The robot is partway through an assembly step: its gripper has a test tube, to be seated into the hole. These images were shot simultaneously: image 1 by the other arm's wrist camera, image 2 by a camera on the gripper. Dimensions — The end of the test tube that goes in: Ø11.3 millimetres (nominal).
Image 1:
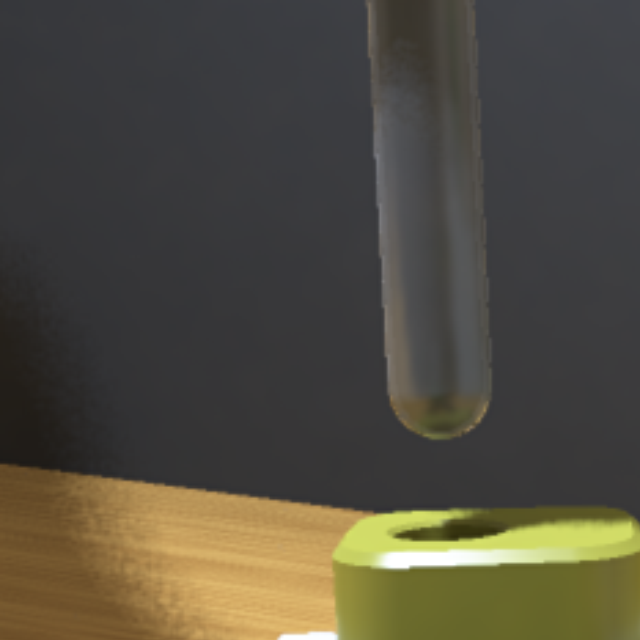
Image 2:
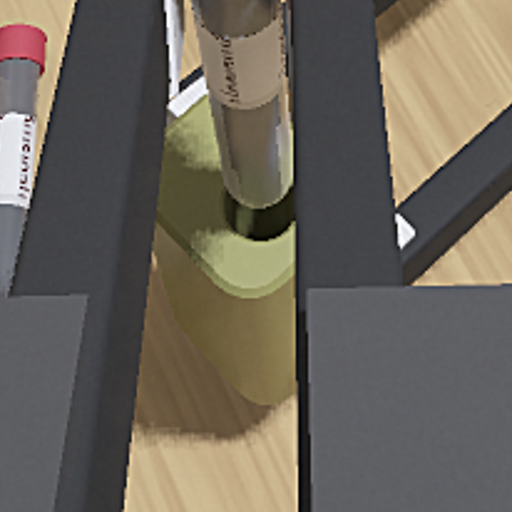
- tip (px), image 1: (442, 437)
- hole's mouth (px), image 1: (448, 529)
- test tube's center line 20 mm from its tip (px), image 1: (433, 253)
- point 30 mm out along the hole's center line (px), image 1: (436, 256)
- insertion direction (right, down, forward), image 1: [0.04, 0.99, 0.16]
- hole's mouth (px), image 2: (260, 203)
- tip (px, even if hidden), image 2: (259, 182)
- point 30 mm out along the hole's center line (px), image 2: (252, 139)
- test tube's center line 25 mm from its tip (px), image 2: (252, 128)
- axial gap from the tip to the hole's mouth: 10.3 mm
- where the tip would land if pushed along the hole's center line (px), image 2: (261, 203)
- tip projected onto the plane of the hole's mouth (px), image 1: (446, 530)

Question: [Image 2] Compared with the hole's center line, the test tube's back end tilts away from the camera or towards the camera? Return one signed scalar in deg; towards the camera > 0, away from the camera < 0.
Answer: 1
